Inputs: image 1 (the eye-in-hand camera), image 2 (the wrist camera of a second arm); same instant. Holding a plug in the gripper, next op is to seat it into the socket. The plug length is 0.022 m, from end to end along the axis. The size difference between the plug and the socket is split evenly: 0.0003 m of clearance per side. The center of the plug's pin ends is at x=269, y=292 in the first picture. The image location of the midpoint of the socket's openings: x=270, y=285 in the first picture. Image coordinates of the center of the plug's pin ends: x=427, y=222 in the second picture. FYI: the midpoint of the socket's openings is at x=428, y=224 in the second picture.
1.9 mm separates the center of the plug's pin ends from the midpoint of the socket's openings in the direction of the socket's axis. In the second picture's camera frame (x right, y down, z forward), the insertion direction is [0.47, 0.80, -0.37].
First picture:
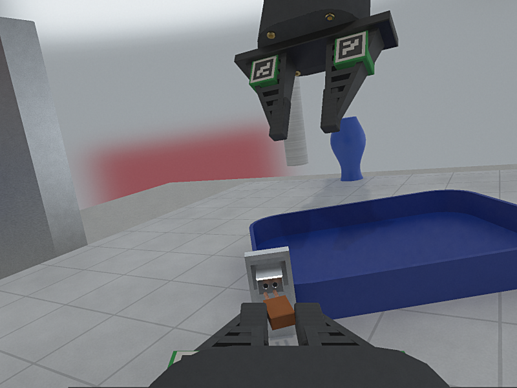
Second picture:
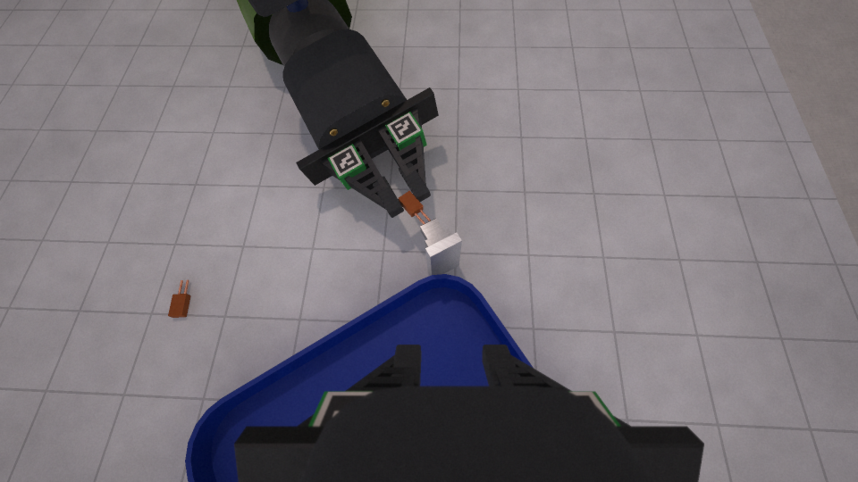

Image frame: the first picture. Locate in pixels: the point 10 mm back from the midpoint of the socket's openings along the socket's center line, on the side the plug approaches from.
x=271, y=297
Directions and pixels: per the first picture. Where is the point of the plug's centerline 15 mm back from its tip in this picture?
x=278, y=311
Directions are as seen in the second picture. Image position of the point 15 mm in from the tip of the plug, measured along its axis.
x=410, y=204
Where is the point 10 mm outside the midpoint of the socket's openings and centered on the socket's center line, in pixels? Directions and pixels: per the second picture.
x=419, y=210
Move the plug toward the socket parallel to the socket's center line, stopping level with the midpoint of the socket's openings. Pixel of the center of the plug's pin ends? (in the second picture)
x=429, y=225
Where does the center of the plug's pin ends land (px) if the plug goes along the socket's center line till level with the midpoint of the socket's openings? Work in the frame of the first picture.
x=269, y=290
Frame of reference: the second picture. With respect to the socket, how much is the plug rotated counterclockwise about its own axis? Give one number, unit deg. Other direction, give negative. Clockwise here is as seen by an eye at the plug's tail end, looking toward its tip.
1
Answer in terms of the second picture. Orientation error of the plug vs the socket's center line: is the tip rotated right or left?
right
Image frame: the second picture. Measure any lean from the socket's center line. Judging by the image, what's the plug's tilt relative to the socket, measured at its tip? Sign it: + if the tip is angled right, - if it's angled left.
10°
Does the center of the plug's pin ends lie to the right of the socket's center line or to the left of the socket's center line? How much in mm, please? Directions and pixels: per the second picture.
0.1 mm right
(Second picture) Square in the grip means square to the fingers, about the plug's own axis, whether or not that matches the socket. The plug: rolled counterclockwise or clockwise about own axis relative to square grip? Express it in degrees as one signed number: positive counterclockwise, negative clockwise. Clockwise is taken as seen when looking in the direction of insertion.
10
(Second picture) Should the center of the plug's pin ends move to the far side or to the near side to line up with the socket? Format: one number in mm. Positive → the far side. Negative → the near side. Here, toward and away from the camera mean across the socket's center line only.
-1.9
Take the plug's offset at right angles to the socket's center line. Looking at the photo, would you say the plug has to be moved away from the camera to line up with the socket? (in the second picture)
No
